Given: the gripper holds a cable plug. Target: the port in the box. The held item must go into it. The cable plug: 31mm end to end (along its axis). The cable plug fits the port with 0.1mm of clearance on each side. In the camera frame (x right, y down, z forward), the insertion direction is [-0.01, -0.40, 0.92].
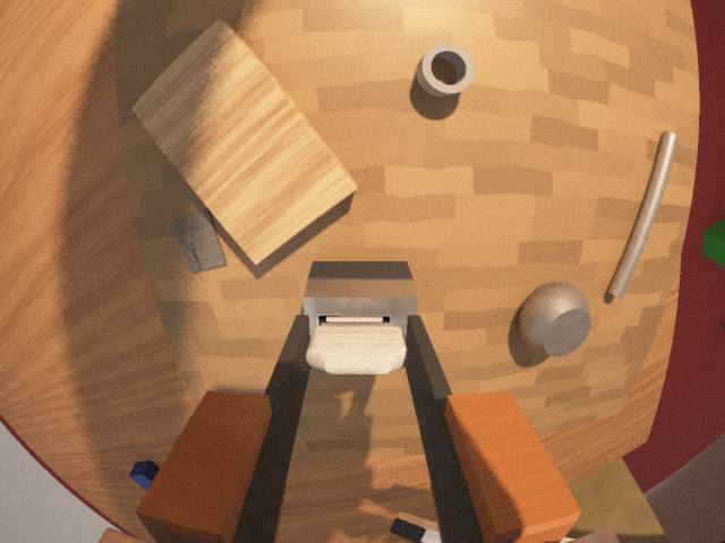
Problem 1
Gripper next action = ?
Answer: Swing the cable plug's rear end 7.2 degrees further from the camera, pivoting on its leading end. Shift the cable plug 1.7 mm to the left. Then slide it straight in.
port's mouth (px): [354, 321]
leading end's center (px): [358, 328]
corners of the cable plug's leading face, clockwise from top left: [321, 322], [394, 322], [394, 333], [321, 333]
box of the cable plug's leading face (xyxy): [321, 322, 394, 333]
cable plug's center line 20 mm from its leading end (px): [358, 351]
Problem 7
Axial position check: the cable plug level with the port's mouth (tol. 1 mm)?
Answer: no
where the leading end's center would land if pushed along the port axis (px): [358, 321]
